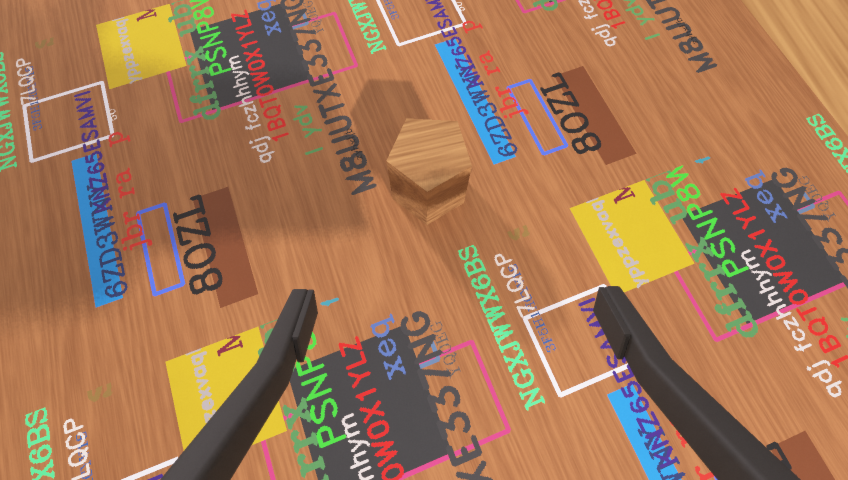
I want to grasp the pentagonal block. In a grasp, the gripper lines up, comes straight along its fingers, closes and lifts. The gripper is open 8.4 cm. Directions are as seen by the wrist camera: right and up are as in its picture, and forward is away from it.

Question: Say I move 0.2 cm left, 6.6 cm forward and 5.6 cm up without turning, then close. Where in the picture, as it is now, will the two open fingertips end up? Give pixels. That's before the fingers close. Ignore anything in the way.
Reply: (348, 154) and (535, 153)

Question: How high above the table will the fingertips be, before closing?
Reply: 2.8 cm

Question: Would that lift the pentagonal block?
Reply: Yes

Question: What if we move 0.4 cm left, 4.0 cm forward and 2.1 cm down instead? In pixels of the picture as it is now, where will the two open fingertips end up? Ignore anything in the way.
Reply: (331, 340) and (547, 339)
